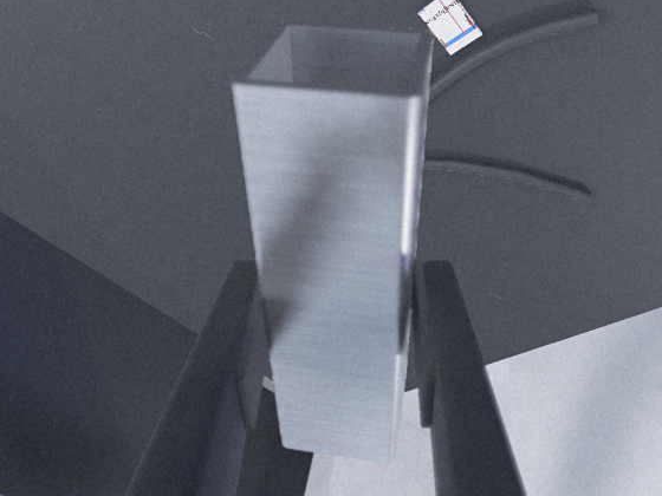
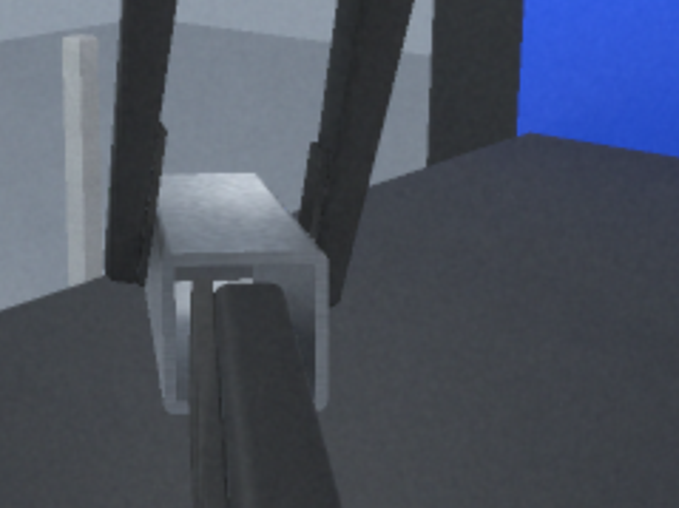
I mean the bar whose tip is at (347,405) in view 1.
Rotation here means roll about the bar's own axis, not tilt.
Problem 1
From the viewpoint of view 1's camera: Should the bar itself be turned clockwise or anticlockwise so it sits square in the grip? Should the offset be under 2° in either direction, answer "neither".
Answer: Anticlockwise
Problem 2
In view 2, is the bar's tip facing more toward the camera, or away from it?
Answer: Toward
